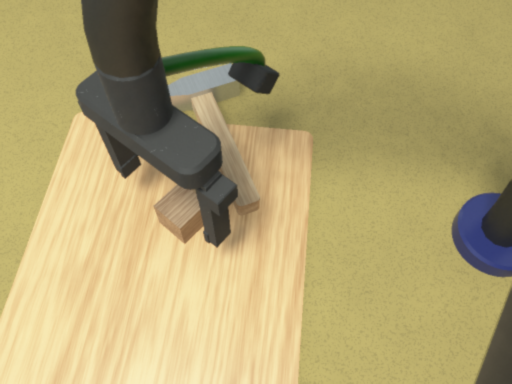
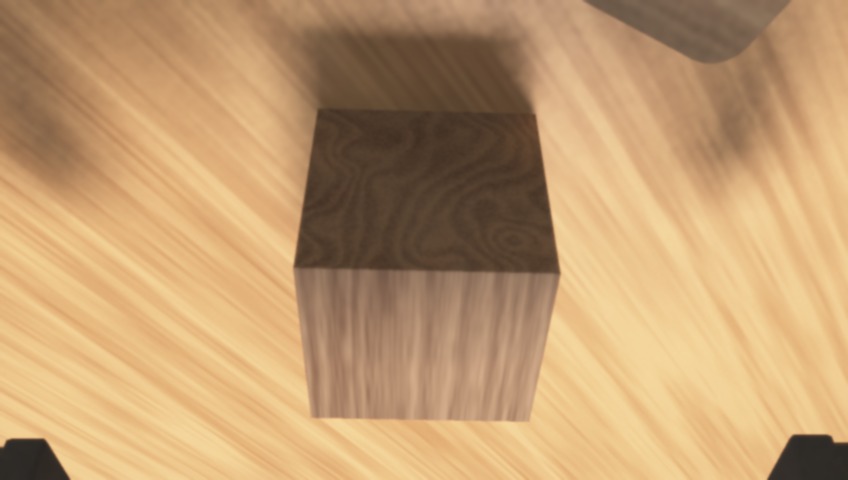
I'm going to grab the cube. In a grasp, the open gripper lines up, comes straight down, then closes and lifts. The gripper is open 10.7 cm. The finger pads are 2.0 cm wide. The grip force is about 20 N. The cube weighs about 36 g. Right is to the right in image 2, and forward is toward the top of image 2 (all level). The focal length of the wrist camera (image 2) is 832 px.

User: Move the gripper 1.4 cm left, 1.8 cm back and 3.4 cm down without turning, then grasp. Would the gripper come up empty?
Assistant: Yes.

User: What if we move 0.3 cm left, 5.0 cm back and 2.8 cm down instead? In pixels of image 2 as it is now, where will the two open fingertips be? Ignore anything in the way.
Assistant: (165, 475) and (650, 472)
